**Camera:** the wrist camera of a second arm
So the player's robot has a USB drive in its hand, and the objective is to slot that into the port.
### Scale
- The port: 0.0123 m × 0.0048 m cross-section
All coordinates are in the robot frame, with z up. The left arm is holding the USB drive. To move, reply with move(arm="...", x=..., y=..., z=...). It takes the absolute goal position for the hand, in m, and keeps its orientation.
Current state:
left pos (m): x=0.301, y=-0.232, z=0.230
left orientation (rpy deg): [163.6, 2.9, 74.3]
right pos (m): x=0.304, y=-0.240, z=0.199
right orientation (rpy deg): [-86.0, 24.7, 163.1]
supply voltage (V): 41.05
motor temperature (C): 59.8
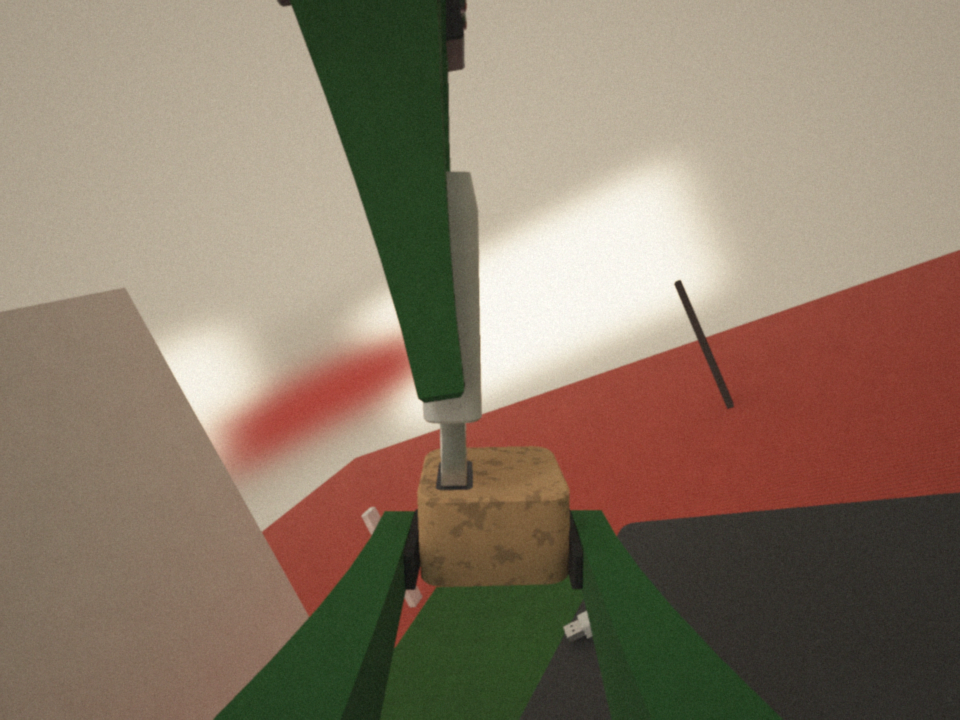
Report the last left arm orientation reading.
[163.6, 2.9, 74.3]
